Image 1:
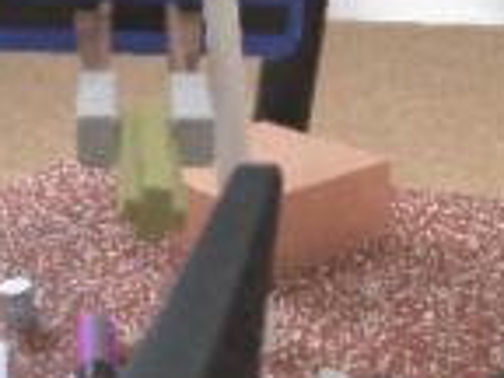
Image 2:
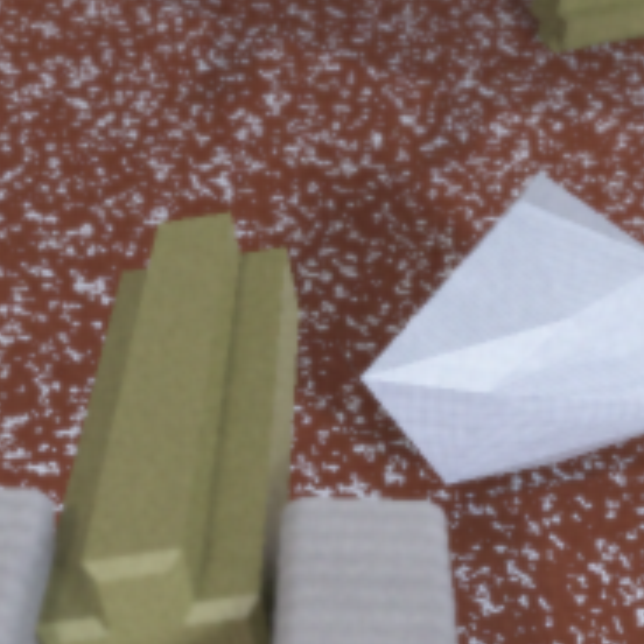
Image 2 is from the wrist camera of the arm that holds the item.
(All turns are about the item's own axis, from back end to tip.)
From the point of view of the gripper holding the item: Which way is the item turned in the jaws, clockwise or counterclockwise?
counterclockwise
